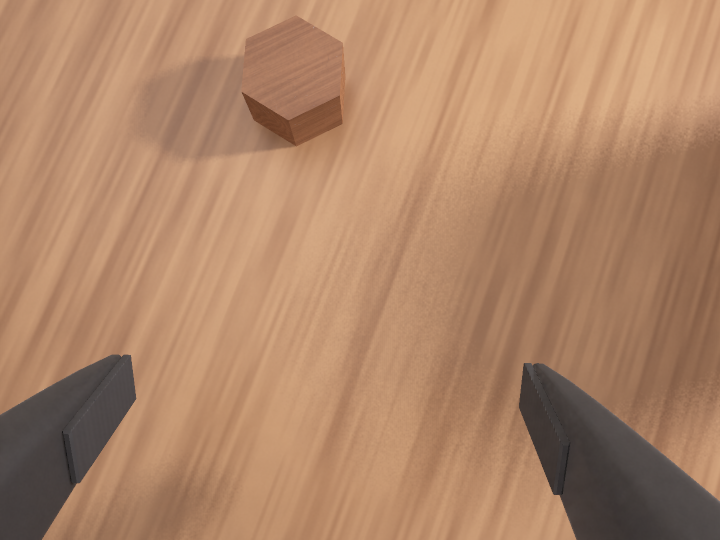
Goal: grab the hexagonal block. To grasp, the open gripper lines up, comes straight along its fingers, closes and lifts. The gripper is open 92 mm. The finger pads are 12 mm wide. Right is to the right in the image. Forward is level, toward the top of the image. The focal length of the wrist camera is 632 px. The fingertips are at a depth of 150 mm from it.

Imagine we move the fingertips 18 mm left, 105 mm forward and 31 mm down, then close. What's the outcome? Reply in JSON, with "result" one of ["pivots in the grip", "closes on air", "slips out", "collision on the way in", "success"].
{"result": "success"}

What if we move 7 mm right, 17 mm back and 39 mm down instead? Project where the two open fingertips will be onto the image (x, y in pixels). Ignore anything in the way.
(203, 436) and (517, 443)

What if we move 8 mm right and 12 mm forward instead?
(172, 326) and (553, 334)

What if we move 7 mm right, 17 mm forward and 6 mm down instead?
(173, 306) and (539, 314)

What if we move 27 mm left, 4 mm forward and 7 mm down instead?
(39, 360) and (404, 367)

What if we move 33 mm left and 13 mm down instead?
(24, 377) and (378, 384)
